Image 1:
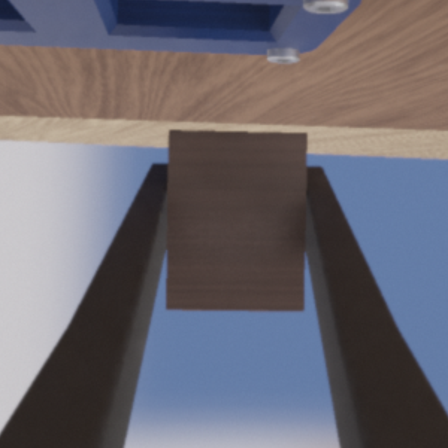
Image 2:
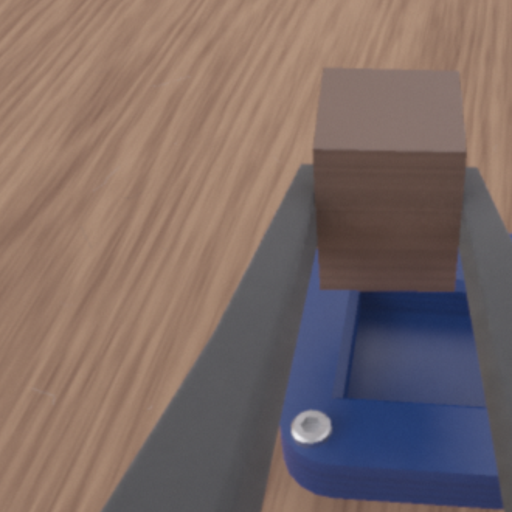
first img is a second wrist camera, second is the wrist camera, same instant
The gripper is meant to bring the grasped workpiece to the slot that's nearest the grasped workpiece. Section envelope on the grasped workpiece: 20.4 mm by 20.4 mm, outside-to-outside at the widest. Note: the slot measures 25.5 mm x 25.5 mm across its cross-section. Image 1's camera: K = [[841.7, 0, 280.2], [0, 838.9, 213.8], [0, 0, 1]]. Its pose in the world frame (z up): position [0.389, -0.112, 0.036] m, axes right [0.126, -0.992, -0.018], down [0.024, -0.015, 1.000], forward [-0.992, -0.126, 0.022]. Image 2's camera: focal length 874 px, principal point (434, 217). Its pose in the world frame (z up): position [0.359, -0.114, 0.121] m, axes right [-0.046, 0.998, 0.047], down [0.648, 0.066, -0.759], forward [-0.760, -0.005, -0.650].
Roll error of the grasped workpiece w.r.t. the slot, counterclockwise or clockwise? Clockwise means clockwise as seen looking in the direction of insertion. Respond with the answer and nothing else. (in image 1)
counterclockwise

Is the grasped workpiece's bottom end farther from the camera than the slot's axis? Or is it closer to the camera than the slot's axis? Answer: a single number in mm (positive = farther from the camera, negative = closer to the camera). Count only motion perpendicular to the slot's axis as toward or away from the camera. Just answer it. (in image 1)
3.8

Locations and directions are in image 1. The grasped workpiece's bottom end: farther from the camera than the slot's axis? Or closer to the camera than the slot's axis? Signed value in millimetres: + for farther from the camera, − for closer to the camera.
3.8
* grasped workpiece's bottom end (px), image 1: (238, 136)
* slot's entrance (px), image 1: (196, 22)
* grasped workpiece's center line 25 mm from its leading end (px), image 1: (235, 292)
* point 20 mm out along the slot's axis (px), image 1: (194, 152)
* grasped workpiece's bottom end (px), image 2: (388, 246)
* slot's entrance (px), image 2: (426, 336)
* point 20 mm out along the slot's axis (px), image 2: (431, 250)
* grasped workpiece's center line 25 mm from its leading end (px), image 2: (390, 116)
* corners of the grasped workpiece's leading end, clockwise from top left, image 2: (328, 204), (449, 206), (454, 292), (319, 290)
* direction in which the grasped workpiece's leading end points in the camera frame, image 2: [-0.05, 0.76, 0.65]
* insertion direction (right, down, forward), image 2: [-0.05, 0.76, 0.65]
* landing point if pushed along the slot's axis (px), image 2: (387, 318)
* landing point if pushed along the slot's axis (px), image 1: (240, 28)
